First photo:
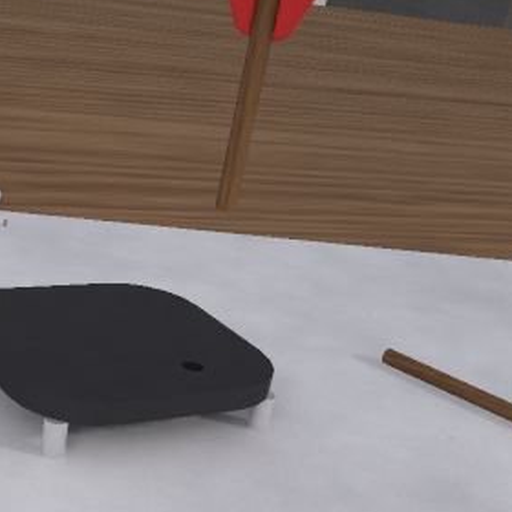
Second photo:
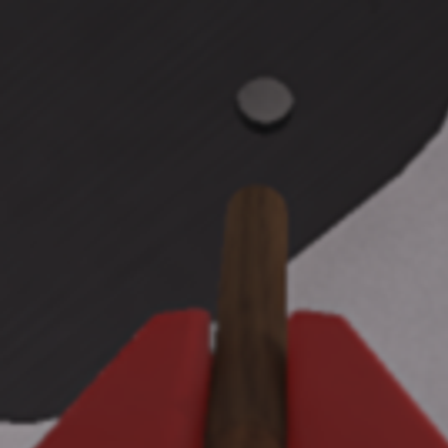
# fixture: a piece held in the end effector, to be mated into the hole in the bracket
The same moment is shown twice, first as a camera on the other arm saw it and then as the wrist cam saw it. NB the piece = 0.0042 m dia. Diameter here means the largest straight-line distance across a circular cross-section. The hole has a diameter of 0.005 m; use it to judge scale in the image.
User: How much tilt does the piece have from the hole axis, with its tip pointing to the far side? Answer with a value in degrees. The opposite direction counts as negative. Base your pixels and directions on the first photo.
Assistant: 0

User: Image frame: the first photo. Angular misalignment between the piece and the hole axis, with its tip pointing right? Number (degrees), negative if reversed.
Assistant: 0
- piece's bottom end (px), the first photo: (225, 208)
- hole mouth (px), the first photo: (192, 366)
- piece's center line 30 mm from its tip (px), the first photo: (257, 53)
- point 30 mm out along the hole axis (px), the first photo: (220, 233)
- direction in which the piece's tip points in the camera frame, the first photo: [-0.16, 0.84, 0.51]
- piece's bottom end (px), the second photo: (256, 212)
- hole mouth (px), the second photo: (264, 106)
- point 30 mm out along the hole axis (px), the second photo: (258, 194)
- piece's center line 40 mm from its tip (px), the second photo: (247, 416)
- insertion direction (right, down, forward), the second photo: [0.00, -0.27, 0.96]
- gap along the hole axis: 35.1 mm
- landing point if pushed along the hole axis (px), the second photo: (264, 106)
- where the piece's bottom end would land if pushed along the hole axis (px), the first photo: (192, 366)
